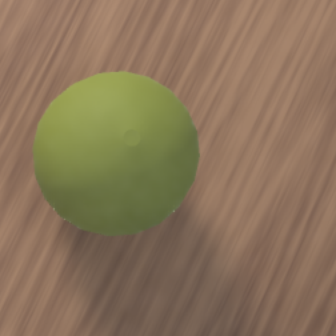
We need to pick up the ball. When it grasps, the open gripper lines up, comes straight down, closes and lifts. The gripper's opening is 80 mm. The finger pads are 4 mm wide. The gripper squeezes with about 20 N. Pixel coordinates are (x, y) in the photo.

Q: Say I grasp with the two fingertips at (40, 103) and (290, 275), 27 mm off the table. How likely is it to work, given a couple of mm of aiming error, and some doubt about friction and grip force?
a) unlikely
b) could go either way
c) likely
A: c
